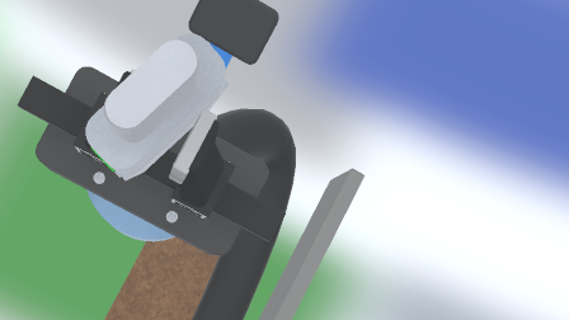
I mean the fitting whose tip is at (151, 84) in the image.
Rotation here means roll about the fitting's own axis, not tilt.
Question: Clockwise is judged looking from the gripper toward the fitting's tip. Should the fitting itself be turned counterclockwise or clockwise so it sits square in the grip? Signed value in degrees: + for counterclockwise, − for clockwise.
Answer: -19.1
